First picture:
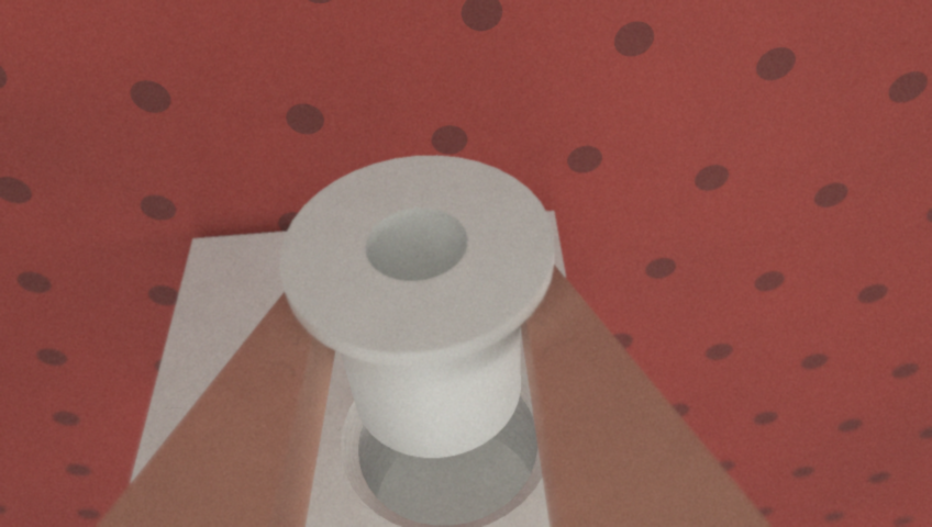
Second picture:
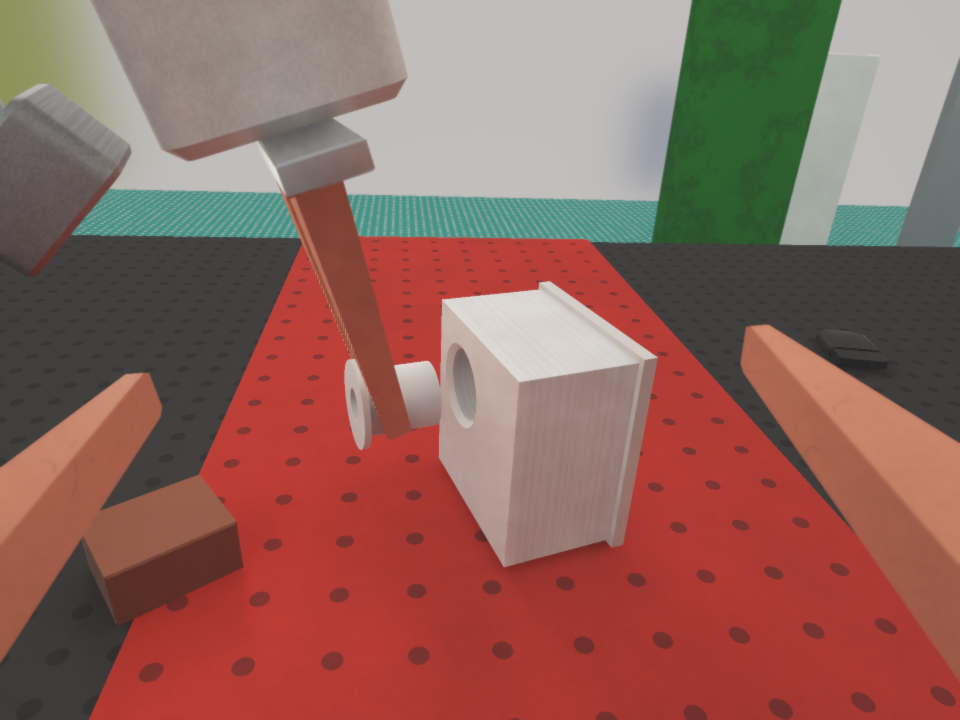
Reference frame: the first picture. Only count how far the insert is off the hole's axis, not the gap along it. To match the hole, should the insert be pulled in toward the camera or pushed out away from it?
Pulled in

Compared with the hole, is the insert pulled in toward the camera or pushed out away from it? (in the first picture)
Pushed out

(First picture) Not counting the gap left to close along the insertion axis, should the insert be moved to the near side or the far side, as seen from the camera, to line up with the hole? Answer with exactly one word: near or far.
near
